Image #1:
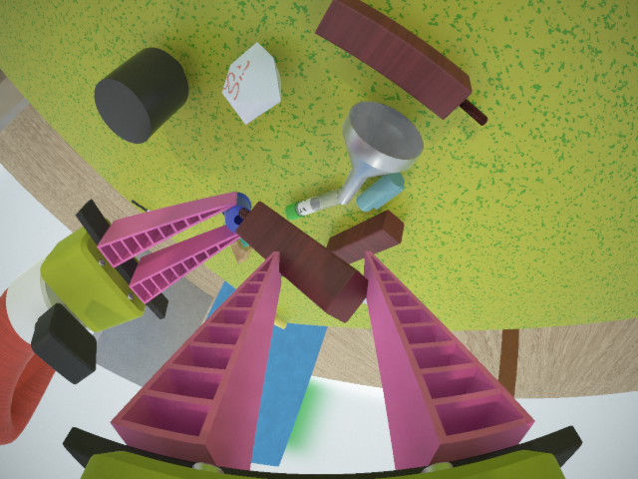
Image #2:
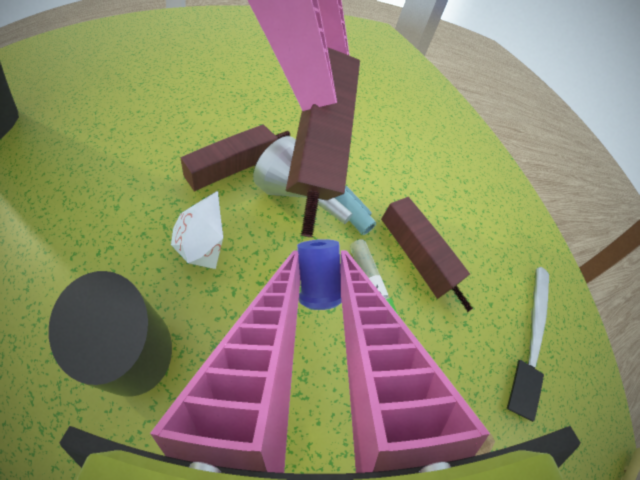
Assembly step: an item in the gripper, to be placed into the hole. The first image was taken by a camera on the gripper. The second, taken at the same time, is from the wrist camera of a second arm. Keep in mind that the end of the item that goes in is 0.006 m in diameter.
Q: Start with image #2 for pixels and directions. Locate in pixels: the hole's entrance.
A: [318, 244]

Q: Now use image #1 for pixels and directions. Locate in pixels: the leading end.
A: [242, 212]

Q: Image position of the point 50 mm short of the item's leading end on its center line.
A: [289, 250]

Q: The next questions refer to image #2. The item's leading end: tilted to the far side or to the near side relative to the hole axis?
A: Near side

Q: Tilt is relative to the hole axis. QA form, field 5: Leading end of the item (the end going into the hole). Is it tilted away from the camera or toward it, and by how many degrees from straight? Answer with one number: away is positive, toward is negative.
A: -17.1°

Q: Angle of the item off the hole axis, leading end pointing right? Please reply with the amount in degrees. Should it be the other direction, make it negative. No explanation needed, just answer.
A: -12.9

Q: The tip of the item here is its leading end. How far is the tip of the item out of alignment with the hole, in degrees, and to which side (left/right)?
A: 12.9 degrees, left

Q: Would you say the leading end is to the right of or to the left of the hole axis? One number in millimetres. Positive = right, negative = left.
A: -5

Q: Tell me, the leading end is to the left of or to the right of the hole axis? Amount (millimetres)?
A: Left, 5 mm

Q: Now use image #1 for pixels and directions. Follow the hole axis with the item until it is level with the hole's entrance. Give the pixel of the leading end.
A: [242, 210]

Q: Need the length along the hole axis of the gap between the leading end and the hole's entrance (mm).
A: 3 mm

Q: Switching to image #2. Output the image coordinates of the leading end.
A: [306, 236]

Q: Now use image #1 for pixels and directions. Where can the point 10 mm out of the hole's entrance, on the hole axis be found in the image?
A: [241, 226]

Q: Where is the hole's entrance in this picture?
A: [239, 219]

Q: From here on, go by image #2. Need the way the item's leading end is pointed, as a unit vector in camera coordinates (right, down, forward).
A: [-0.15, 0.98, -0.09]

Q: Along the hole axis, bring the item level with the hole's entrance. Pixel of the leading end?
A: [307, 242]

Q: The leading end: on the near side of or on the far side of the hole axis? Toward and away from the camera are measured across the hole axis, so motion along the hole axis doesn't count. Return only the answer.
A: Far side

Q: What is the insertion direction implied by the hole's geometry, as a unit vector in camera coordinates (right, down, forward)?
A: [0.07, 0.98, 0.21]

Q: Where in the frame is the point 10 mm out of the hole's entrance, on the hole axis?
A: [316, 220]

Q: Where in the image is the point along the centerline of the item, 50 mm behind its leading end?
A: [323, 132]
